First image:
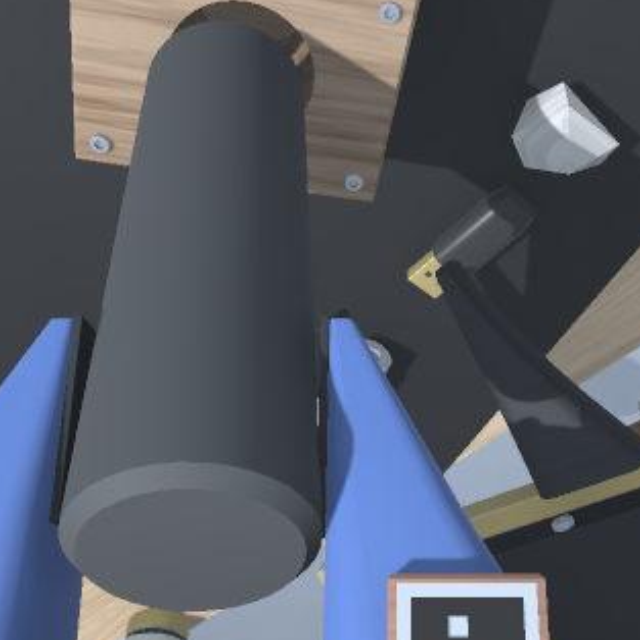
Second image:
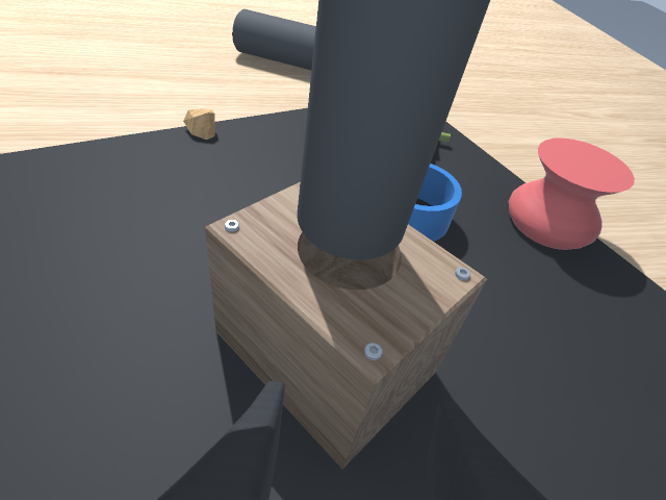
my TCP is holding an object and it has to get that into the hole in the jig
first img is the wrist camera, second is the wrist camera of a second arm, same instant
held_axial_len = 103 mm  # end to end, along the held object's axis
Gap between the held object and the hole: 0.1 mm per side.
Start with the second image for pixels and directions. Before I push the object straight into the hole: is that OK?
No. Tilt the object's tail end 3 deg further from the camera, pivoting on its leading end. Shift the object 1.3 mm to the right and 1.6 mm nearer to the camera. Then guide it straight in.
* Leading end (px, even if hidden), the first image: (226, 89)
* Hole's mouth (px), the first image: (240, 74)
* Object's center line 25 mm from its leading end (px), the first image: (221, 162)
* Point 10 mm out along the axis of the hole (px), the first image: (236, 97)
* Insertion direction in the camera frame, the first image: [-0.04, -0.69, 0.73]
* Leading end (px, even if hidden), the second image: (350, 223)
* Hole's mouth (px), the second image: (349, 249)
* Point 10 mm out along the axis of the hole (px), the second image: (355, 223)
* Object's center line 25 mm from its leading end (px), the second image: (367, 147)
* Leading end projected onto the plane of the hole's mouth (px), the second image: (346, 244)
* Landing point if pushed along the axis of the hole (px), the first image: (230, 70)
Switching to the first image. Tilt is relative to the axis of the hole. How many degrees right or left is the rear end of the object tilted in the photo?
3° right.
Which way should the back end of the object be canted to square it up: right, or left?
It should be canted left.
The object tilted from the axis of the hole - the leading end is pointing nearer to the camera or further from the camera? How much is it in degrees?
2 deg nearer
